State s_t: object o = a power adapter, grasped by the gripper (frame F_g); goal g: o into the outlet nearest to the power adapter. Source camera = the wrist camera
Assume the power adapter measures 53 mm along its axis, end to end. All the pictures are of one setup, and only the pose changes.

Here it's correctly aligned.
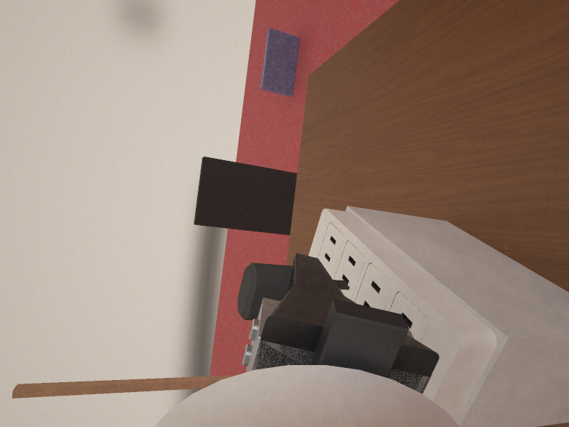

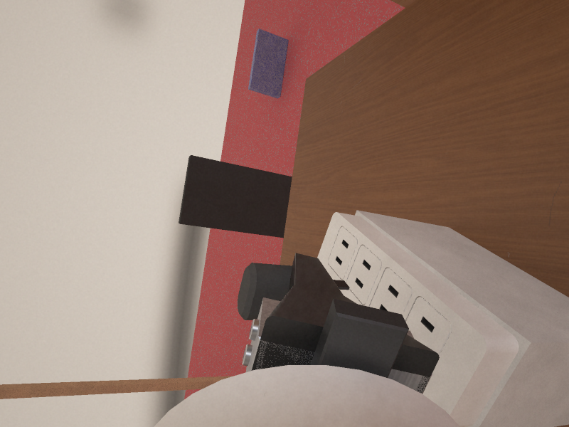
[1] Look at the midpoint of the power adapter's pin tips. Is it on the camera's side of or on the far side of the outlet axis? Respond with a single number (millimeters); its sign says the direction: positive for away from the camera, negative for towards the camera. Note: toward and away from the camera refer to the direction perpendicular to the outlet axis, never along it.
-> 1.9
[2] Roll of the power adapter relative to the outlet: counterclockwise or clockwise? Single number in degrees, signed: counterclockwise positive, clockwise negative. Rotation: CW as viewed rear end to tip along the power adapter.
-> 0
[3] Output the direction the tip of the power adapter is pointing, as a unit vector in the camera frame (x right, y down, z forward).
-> [0.92, 0.12, 0.36]

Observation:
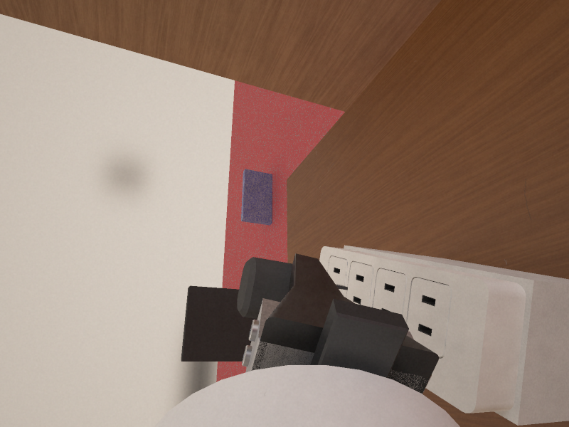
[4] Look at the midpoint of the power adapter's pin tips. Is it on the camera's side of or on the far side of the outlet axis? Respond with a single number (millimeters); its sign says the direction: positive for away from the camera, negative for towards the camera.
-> 9.1
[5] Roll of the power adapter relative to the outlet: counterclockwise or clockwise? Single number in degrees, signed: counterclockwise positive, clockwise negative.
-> 2
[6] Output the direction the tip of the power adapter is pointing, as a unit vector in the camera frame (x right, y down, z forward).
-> [0.92, 0.20, 0.33]

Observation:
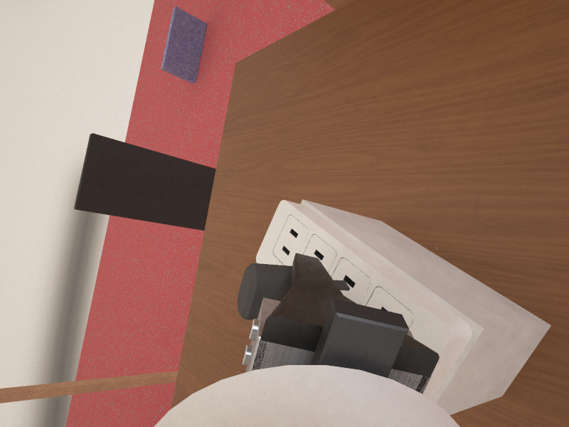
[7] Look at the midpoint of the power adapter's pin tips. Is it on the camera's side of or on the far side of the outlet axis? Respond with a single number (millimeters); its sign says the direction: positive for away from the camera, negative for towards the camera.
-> -3.1
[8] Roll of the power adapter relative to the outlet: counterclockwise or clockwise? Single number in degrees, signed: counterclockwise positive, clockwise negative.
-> -4
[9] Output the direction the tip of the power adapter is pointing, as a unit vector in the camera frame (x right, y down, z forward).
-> [0.92, 0.12, 0.36]

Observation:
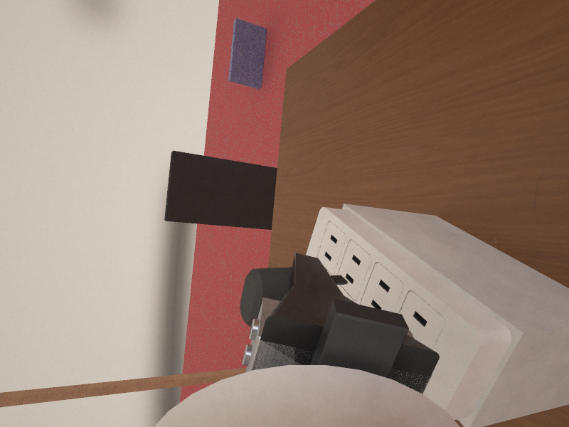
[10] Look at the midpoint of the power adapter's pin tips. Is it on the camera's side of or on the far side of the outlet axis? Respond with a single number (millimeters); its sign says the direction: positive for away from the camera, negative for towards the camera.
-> 5.2
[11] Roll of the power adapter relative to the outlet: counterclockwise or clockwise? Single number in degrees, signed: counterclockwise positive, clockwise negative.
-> 0
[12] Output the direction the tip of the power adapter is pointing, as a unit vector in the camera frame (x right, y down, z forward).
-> [0.87, 0.03, 0.49]

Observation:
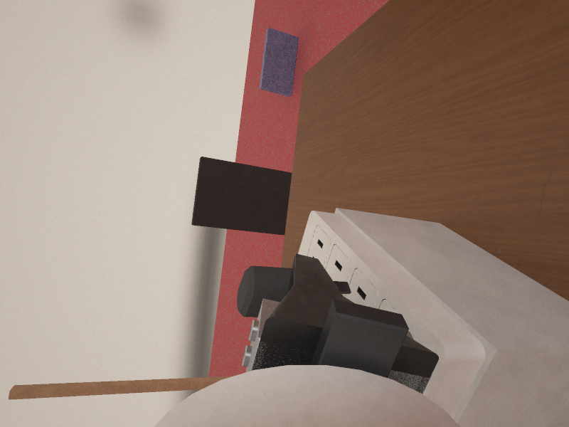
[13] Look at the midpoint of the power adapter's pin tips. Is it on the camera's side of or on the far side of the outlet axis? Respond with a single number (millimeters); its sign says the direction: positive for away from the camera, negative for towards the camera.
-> 2.4
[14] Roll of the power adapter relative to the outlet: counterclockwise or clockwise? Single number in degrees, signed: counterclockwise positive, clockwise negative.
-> -21
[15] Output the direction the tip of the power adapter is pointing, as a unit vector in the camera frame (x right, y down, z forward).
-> [0.94, 0.11, 0.32]

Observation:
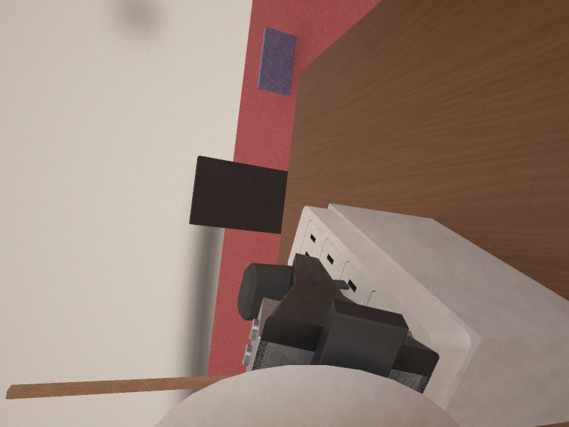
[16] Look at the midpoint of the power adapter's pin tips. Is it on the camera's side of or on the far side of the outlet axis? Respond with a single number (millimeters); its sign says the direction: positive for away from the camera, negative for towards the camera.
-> 0.3
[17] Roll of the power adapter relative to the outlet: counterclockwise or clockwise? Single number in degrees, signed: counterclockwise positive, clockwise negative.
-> 0
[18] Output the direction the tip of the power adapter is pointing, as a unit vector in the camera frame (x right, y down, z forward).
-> [0.92, 0.12, 0.37]

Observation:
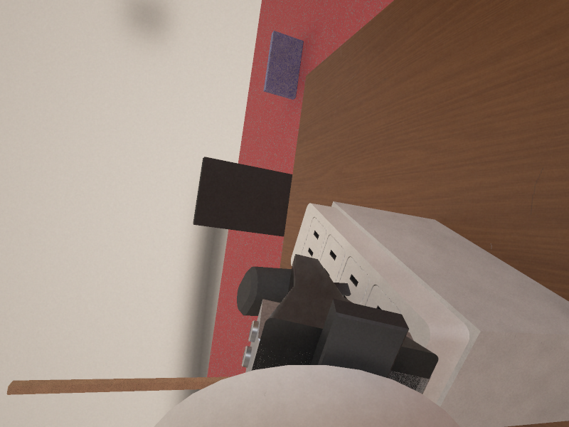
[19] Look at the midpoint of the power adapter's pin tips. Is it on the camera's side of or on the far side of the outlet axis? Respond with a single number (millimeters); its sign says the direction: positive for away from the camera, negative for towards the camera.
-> -1.7
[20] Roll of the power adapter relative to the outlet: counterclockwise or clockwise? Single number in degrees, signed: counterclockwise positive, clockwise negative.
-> -27
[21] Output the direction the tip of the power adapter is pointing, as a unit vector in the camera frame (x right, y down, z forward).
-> [0.92, 0.12, 0.36]
